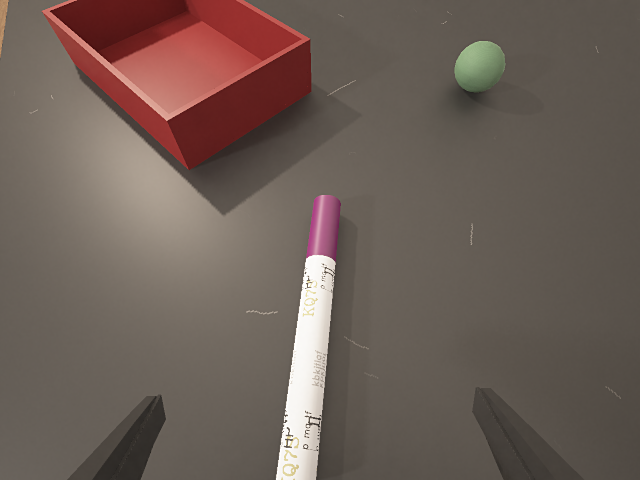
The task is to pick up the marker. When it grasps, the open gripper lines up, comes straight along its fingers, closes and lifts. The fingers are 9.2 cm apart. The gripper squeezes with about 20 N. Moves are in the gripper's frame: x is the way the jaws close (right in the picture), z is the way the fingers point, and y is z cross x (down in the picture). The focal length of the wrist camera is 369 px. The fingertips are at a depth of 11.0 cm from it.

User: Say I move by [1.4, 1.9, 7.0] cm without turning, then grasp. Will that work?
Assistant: Yes

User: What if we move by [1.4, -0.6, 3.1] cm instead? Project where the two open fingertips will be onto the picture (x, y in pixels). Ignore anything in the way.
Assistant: [230, 329] and [478, 323]

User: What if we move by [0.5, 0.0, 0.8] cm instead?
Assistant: [188, 387] and [478, 380]

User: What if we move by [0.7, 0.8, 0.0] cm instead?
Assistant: [190, 428] and [492, 420]

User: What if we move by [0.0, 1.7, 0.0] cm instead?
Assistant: [172, 449] and [467, 442]

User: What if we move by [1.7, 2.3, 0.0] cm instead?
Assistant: [230, 462] and [519, 454]

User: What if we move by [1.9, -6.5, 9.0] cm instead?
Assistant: [255, 151] and [451, 147]
